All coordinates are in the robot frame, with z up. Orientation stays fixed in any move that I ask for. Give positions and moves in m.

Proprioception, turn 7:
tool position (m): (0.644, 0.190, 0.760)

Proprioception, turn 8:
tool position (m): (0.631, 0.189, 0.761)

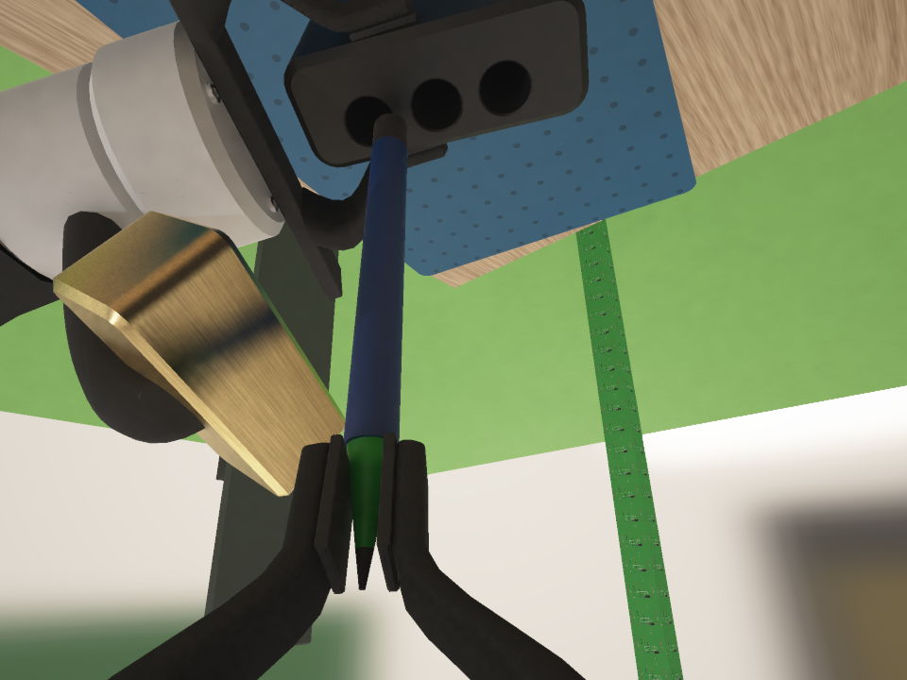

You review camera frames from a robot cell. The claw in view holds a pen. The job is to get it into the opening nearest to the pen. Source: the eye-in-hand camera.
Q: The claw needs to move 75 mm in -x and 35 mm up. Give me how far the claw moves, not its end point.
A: (-0.075, 0.000, 0.035)
